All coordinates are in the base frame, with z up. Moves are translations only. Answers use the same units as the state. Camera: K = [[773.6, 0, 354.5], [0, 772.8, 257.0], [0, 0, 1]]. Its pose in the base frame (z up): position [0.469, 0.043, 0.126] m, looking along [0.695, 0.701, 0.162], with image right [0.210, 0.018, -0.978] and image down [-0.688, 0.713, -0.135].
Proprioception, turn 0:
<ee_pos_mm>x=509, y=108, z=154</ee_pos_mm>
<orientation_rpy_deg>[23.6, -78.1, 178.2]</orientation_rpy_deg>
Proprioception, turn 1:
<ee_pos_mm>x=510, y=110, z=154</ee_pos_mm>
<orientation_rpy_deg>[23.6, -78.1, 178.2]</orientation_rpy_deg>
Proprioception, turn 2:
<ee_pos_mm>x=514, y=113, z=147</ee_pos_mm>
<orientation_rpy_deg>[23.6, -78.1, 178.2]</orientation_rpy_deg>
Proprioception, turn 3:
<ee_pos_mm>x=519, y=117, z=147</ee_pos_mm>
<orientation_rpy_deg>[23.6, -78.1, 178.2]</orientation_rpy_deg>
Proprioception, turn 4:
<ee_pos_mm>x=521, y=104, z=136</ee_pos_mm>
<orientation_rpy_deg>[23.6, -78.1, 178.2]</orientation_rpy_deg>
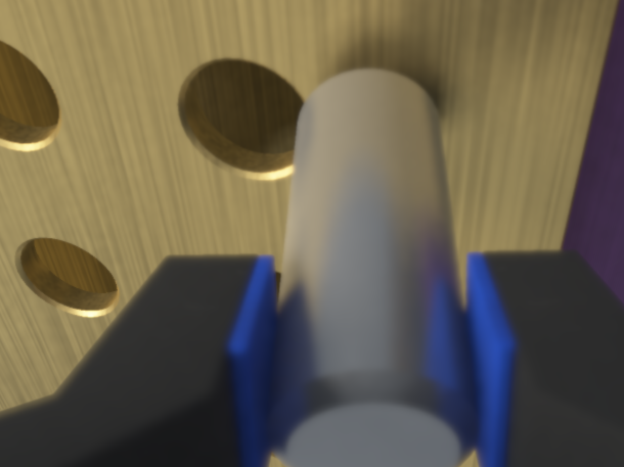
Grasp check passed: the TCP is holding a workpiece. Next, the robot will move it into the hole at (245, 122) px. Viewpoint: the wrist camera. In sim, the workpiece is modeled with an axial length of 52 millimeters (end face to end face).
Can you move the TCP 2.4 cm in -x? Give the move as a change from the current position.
x=-24, y=0, z=0
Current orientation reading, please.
[23.6, -78.1, 178.2]
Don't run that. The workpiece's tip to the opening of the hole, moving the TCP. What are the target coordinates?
x=524, y=109, z=155
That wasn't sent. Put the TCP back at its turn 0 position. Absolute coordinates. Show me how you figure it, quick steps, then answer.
Now at x=521, y=104, z=136
Move by x=-12, y=4, z=18
x: 521 - 12 = 509
y: 104 + 4 = 108
z: 136 + 18 = 154
Answer: x=509, y=108, z=154
